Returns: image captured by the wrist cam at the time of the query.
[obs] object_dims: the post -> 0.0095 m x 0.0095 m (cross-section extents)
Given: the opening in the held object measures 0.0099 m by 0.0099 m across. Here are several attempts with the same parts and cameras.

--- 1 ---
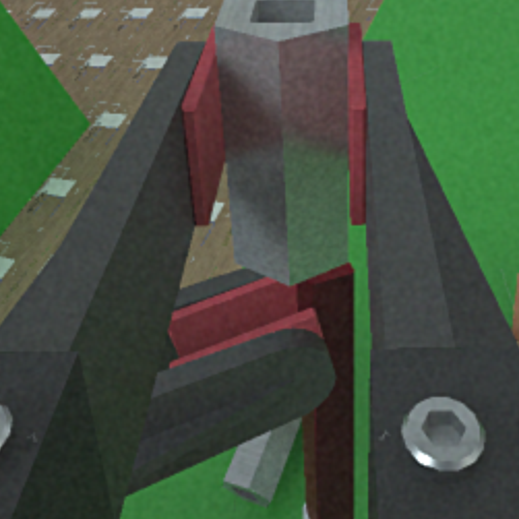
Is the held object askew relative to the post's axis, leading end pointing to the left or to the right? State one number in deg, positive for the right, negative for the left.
0
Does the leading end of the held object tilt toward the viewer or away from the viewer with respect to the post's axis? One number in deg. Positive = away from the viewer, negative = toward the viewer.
0
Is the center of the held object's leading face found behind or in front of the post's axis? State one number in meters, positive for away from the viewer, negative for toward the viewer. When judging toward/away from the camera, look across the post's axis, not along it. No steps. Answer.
-0.0056

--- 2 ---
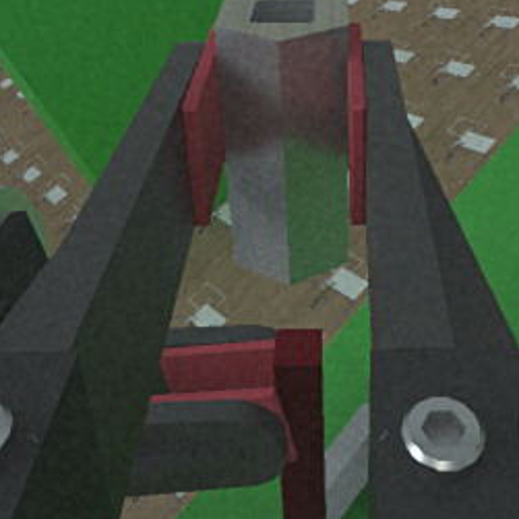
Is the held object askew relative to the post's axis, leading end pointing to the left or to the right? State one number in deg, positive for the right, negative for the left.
0
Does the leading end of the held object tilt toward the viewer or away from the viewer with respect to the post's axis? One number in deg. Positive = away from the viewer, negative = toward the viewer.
0
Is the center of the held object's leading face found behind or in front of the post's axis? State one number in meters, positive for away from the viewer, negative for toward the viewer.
0.0000

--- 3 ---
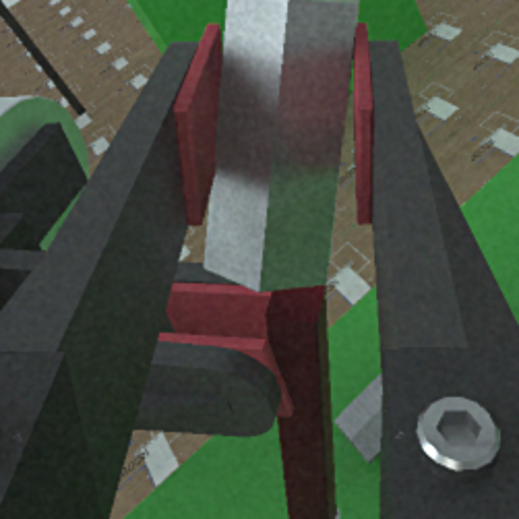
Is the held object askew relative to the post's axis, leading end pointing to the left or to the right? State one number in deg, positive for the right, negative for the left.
-11
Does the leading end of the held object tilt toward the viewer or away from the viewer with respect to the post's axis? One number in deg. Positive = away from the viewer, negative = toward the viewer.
-22
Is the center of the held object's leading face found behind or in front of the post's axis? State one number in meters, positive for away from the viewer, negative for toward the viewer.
-0.0007

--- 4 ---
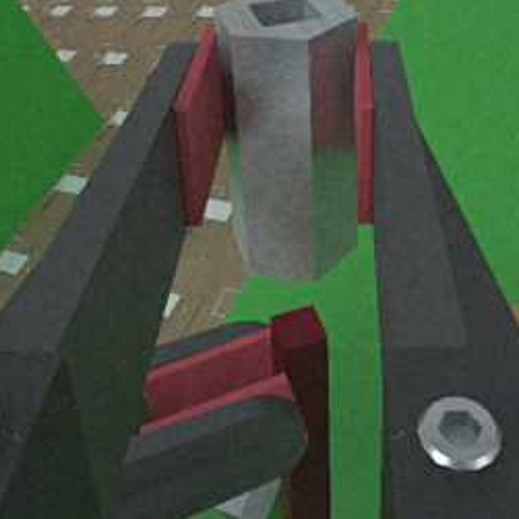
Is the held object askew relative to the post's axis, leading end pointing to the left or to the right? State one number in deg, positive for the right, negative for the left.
0
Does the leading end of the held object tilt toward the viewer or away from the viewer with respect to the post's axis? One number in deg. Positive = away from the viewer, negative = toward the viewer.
0
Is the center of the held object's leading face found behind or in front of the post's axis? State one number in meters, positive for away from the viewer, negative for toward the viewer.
0.0001

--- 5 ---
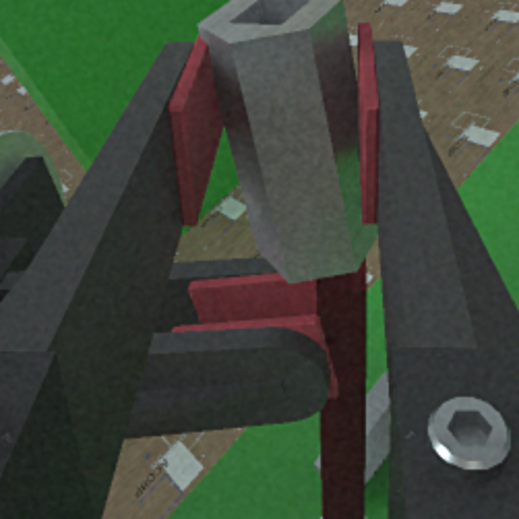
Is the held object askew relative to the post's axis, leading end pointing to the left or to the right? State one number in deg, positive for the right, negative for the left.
9
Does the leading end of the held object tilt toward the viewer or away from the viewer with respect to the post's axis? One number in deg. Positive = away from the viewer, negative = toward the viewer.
-1
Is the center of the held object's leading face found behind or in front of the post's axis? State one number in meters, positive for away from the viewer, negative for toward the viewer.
0.0009

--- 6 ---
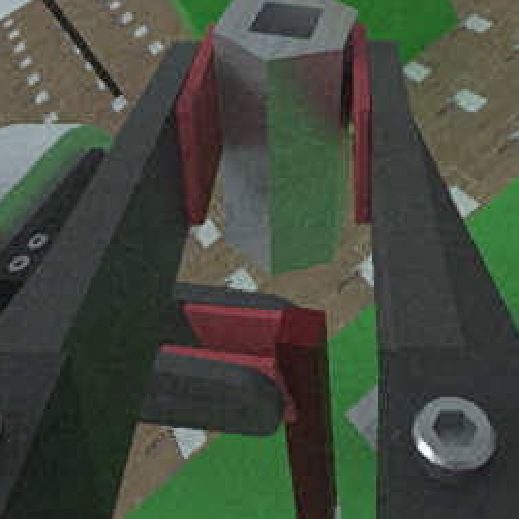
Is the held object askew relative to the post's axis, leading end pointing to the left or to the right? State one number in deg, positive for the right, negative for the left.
-4
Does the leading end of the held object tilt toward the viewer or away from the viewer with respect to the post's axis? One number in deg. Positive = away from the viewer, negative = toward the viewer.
1
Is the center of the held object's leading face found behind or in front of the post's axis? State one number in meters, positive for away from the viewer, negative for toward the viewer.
-0.0021
